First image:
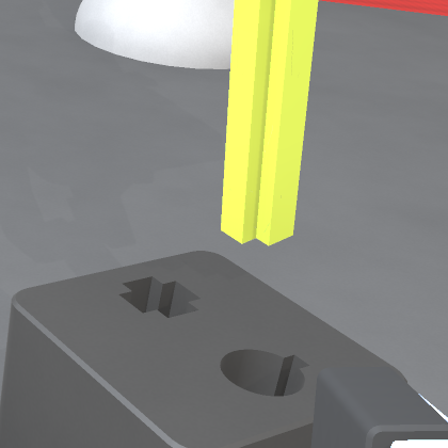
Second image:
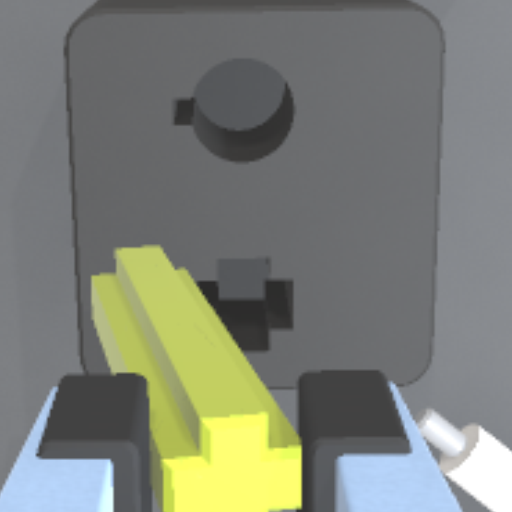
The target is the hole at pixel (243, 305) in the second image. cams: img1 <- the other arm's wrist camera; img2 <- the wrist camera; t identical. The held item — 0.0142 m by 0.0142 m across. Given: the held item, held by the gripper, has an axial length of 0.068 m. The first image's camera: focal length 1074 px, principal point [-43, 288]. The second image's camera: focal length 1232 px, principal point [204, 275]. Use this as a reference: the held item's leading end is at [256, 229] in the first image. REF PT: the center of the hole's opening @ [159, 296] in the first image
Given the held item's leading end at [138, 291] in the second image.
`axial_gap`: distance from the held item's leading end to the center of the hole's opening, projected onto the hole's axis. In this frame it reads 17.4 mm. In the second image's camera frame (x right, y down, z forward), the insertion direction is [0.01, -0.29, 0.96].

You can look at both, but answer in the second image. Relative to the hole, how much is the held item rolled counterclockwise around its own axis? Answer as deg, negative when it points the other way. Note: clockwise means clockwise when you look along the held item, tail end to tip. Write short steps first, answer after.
Across its tip, its midline runs from [97, 294] to [179, 288]
Matched to the hole, that would run from [97, 294] to [179, 288]
So it's rolled about 0°
Answer: 0
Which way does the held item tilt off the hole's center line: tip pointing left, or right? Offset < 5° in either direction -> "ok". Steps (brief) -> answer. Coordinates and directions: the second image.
Tip at [138, 291]
50 mm back along its center line: [200, 416]
If it were straight, that would be at [111, 430]
The difference has a component of 88.8 px right
At about 8.99 px/mm, that's 88.8 / 8.99 = 9.9 mm
Its tail end leans asin(9.9 / 50) = 11° that way, so its tip points left
Answer: Left
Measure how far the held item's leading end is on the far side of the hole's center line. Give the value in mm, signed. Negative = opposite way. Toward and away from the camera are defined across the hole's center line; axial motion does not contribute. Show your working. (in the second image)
The second image: tip at [138, 291], hole at [243, 305]
The first image: tip at [256, 229], hole at [159, 296]
Let g be the gap along the axis, d the offset away from the second image's camera, and s the offset to the right in the second image
s ≈ -16.7 mm
In the second image it looks -3.1 mm out along the axis: 0.32 g + 0.94 d + 0.12 s = -3.1
In the first image it looks 17.8 mm out along the axis: 0.88 g + 0.37 d - 0.3 s = 17.8
Solving: g = 17.5 mm, d = -7.1 mm
Answer: -7.1
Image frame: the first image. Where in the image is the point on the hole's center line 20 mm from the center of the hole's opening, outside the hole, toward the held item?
[175, 214]
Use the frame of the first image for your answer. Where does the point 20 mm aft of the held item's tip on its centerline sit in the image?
[263, 146]
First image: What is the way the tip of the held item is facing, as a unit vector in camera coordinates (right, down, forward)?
[0.09, 0.80, 0.59]
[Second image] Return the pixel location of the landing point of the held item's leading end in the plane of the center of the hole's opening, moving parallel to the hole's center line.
[144, 259]
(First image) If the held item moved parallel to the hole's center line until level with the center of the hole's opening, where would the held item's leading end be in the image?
[240, 299]
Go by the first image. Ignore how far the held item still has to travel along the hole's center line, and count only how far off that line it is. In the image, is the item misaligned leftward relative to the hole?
No
